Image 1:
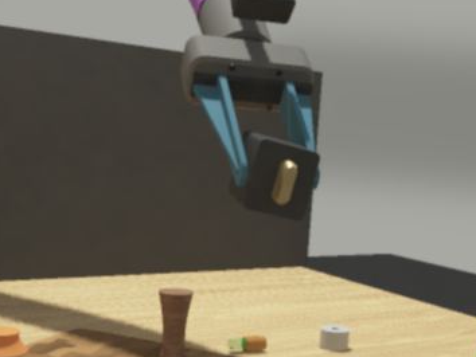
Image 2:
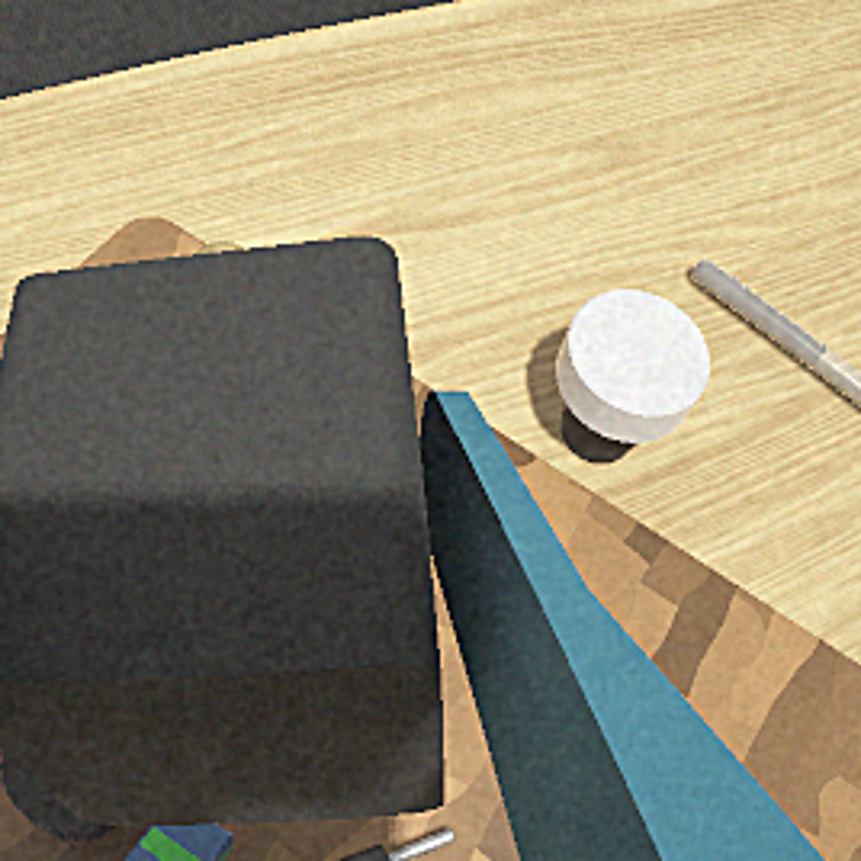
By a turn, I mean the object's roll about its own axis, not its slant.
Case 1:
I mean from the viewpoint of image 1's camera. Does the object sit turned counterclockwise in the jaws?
no
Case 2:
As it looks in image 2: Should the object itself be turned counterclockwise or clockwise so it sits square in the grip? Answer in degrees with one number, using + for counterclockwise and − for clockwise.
-10
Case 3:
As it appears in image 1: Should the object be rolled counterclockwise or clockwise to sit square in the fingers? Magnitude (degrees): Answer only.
counterclockwise, 10°
